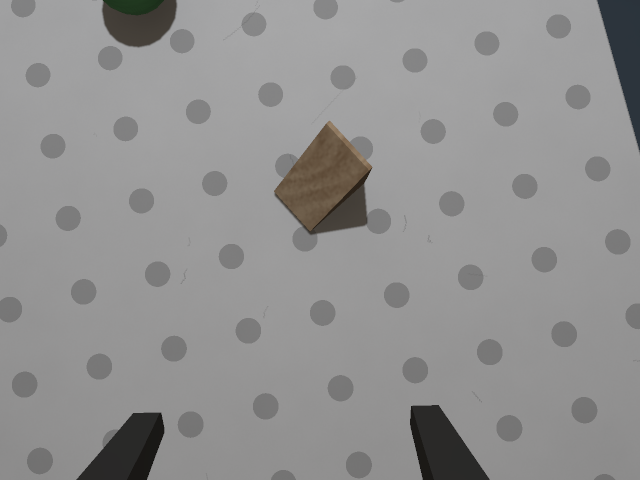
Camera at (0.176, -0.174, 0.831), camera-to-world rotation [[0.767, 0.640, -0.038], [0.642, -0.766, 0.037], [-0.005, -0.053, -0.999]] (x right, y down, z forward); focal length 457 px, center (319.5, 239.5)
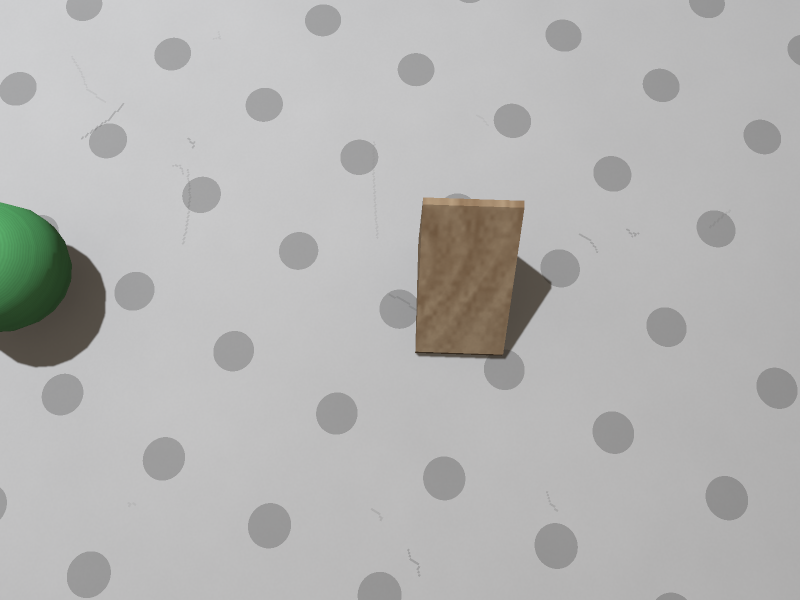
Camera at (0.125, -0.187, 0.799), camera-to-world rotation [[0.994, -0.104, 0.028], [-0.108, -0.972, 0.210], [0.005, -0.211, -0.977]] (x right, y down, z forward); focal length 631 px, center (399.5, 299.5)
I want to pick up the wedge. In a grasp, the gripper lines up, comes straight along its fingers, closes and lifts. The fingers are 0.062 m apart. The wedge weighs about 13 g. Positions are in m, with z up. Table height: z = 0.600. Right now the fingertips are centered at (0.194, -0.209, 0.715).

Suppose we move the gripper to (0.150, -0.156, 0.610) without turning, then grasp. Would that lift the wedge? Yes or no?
No
